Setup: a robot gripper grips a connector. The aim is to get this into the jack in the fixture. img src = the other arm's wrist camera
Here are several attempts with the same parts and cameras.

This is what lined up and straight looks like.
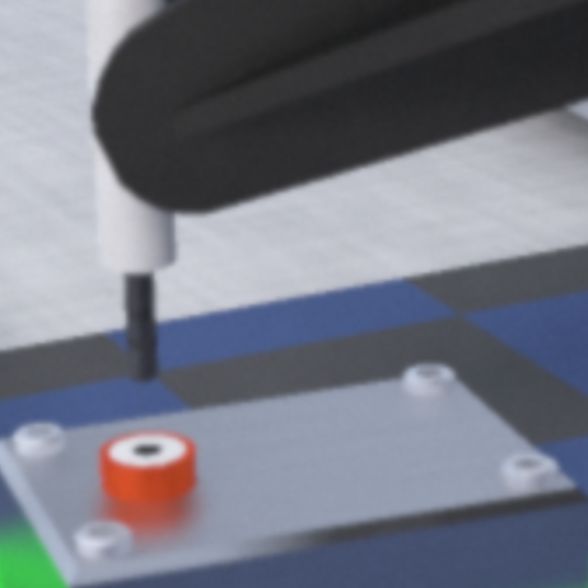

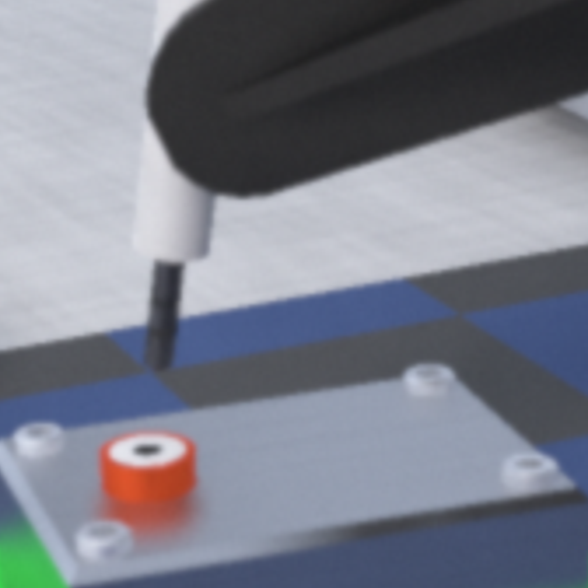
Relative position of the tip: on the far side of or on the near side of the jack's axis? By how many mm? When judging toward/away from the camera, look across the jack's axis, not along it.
0.1 mm to the near side
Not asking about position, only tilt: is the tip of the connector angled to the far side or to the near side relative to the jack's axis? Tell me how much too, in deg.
1 degree to the far side
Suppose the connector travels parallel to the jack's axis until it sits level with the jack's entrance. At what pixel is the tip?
[161, 450]
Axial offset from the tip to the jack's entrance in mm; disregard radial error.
10.2 mm

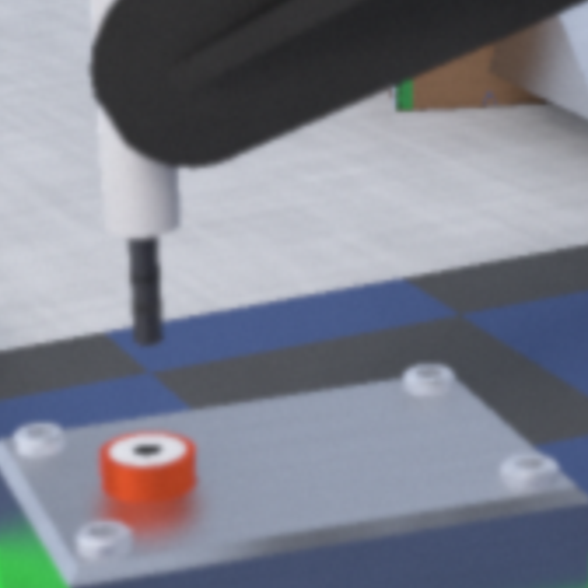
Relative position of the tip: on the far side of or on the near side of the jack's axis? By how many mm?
3.0 mm to the far side
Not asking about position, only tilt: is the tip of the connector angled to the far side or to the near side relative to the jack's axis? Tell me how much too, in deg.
1 degree to the far side
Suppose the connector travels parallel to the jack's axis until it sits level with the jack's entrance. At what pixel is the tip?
[153, 440]
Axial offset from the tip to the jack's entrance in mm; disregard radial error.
12.0 mm
